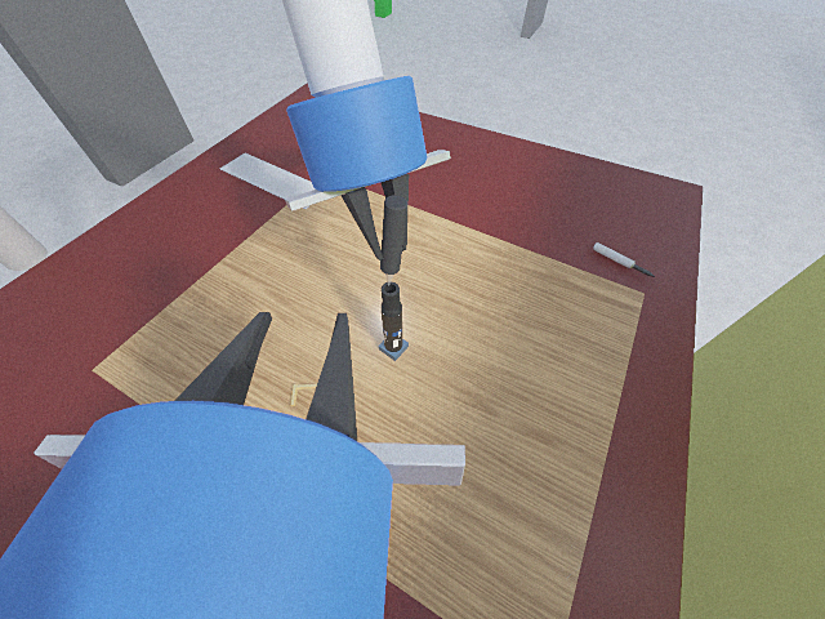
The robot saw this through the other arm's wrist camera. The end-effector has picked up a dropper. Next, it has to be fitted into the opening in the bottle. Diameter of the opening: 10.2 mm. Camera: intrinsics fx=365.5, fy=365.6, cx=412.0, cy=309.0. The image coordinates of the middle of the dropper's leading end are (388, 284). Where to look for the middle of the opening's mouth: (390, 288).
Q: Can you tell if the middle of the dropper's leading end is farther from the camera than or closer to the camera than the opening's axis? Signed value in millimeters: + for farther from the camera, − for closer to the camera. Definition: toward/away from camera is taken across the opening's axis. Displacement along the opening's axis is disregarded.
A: 3
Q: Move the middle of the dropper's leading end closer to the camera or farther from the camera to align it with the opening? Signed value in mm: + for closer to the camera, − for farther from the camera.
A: 3
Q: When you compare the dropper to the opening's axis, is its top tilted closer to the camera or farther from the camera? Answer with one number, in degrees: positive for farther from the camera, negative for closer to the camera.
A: 2.7
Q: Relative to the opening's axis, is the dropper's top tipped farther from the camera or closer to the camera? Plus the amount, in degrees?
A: 2.7 degrees farther
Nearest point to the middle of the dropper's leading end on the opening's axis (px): (390, 287)
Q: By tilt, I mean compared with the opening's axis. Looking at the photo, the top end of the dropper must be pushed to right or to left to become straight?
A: left
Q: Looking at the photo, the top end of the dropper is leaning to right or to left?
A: right
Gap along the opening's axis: 1 mm
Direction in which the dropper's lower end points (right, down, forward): [-0.11, 0.62, 0.78]
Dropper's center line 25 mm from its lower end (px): (390, 264)
